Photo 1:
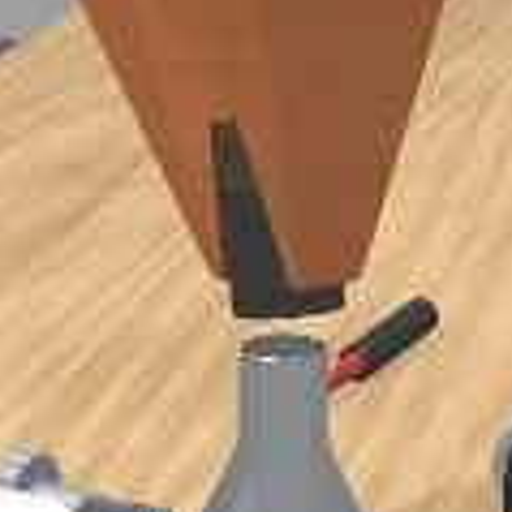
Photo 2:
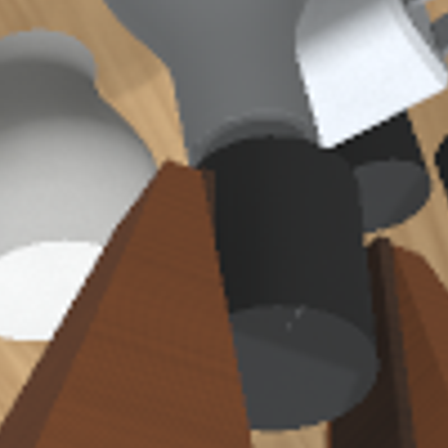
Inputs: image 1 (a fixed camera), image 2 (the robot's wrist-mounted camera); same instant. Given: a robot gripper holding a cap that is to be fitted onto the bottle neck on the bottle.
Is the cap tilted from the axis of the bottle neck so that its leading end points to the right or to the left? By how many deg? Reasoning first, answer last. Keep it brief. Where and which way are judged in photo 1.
Leading end at [289, 311]
10 mm back along its center line: [284, 252]
If it were straight, that would be at [289, 254]
The difference has a component of 5.8 px to the left
At about 5.96 px/mm, that's 5.8 / 5.96 = 1.0 mm
Its tail end leans asin(1.0 / 10) = 6° that way, so its leading end points to the right
Answer: Right, 6°
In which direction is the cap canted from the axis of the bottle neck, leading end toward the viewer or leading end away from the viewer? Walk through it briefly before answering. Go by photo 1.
If it were straight, the cap would be seen about 73° from end-on
It's seen about 83° from end-on
Its tail end leans 83 - 73 = 10° away from the viewer, so its leading end points toward the viewer
Answer: Toward
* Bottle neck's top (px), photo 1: [284, 346]
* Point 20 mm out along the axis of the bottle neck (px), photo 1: [285, 232]
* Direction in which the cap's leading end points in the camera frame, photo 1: [0.09, 0.99, 0.07]
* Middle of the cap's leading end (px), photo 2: [271, 197]
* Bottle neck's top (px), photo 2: [255, 157]
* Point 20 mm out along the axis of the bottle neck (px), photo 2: [291, 309]
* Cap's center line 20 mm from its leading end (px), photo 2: [276, 351]
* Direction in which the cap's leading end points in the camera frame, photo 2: [-0.05, -0.60, 0.80]
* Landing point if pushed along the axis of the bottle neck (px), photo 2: [260, 154]
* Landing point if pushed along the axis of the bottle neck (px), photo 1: [288, 346]
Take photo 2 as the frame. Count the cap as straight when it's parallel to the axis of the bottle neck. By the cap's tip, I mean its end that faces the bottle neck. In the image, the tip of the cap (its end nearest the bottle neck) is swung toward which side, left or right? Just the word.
right
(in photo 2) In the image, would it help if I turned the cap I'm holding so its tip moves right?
No
